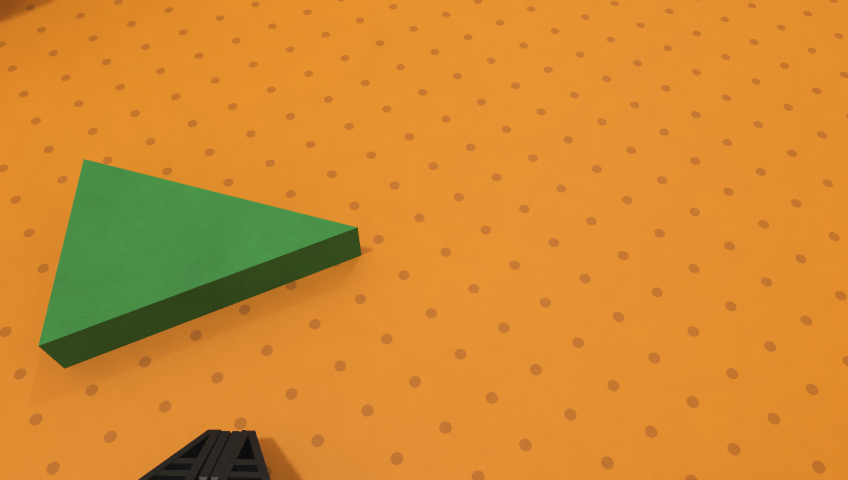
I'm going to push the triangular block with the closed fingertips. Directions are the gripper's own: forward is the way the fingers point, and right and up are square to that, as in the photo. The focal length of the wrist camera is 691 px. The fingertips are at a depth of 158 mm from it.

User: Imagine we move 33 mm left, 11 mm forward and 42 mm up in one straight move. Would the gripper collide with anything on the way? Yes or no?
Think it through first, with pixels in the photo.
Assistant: Path of the gripper's tip: (233, 449) to (84, 256)
Height above the table: 5 mm to 32 mm
Nothing is in the way.
Answer: No

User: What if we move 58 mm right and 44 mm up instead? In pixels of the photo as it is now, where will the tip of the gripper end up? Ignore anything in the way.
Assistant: (498, 276)
